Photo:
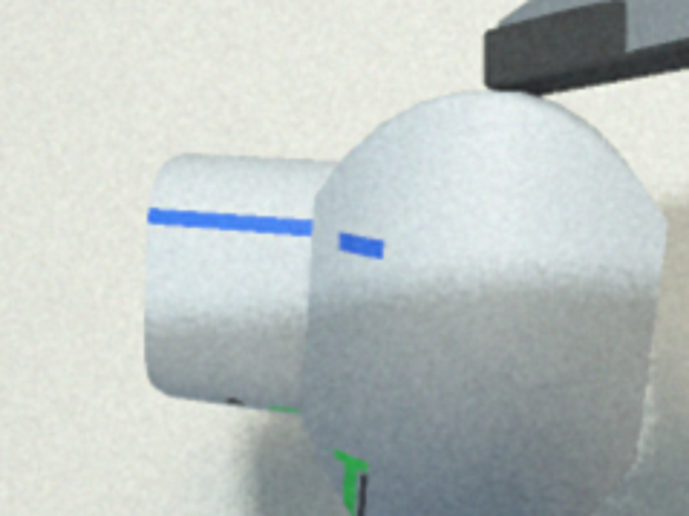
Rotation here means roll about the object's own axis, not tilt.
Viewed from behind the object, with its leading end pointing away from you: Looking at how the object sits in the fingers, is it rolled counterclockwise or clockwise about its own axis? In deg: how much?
11° counterclockwise
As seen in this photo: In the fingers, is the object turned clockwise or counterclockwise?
Counterclockwise
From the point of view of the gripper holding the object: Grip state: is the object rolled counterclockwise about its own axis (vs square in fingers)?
Yes
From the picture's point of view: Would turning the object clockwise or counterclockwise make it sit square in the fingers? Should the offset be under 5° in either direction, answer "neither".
Clockwise
